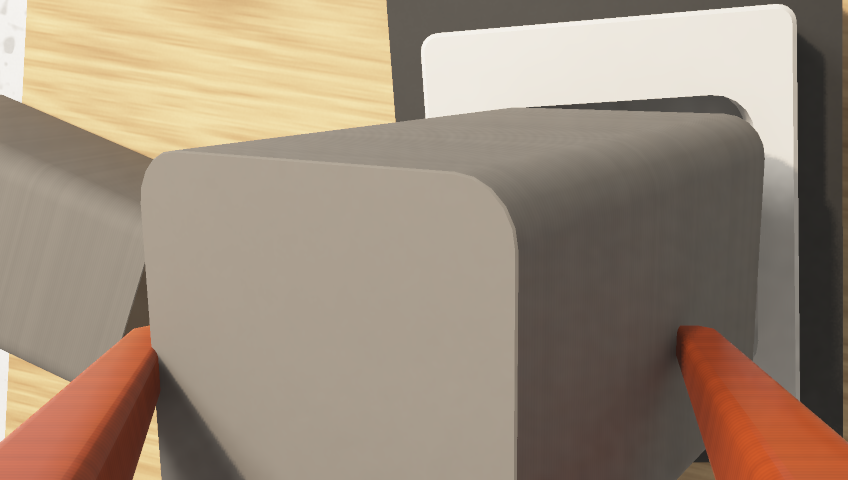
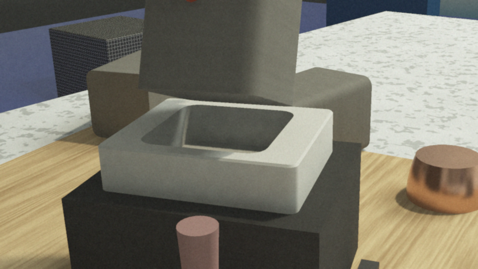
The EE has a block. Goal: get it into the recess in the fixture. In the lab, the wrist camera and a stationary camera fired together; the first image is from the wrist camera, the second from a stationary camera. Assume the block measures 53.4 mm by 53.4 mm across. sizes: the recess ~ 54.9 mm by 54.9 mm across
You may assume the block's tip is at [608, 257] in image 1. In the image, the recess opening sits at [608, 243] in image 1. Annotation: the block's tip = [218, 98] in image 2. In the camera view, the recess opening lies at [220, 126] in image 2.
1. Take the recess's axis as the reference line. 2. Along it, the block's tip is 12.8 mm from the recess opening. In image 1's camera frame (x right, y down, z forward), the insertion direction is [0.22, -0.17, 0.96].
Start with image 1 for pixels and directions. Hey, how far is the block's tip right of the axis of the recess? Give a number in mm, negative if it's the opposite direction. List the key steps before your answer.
Tip at [608, 257], recess at [608, 243]
Gap along the axis ≈ 12.8 mm
Pushed straight in, it lands at [610, 245]
Its miss has a component of 2.5 px right
Scale that way ≈ 5.22 px/mm
Offset = 2.5 / 5.22 = 0.5 mm
Answer: 0.5

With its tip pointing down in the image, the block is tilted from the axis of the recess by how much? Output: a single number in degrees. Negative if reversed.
-2

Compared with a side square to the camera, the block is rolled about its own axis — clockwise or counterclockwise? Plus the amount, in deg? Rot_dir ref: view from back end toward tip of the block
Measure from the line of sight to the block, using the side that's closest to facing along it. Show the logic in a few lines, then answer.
Across its tip, its midline runs from [604, 396] to [612, 110]
Square to the camera, that would run from [673, 392] to [545, 127]
So it's rolled about 29° clockwise
Answer: Clockwise, 29°

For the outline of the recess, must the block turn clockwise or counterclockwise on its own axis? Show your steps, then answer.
Across its tip, its midline runs from [604, 396] to [612, 110]
Matched to the recess, that would run from [614, 398] to [602, 110]
So it's rolled about 4° clockwise
Answer: Counterclockwise

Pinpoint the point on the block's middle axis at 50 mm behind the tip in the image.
[460, 326]

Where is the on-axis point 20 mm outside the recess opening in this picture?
[604, 264]

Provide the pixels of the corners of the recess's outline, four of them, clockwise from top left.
[461, 111], [754, 92], [758, 379], [478, 379]

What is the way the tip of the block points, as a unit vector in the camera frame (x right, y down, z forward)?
[0.57, -0.17, 0.80]

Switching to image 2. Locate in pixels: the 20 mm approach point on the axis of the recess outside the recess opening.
[218, 81]

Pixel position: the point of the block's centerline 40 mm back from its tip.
[226, 5]

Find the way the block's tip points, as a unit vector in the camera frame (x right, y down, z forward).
[-0.09, 1.00, -0.01]

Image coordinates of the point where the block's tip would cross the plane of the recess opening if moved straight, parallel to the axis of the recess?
[219, 126]

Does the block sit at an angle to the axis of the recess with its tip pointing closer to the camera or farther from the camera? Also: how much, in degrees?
Closer, 21°

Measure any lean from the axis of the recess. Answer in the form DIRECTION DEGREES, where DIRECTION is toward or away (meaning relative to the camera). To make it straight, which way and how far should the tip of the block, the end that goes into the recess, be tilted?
away 21
